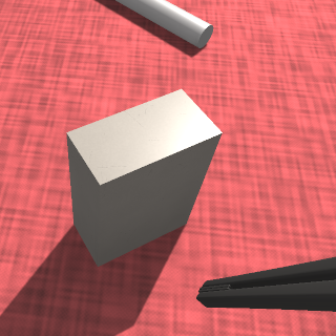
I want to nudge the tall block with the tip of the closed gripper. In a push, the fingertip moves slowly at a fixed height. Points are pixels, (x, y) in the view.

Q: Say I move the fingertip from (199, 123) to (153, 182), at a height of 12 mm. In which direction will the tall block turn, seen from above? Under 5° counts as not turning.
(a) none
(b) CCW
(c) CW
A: a
